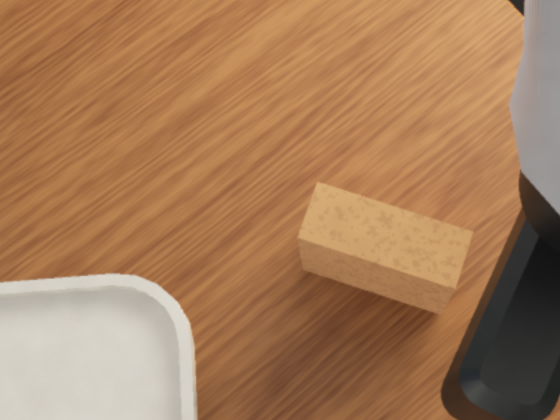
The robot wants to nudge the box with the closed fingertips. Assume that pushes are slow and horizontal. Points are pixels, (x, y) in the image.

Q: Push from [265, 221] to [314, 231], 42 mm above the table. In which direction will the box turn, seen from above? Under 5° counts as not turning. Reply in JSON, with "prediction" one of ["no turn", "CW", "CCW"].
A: {"prediction": "no turn"}
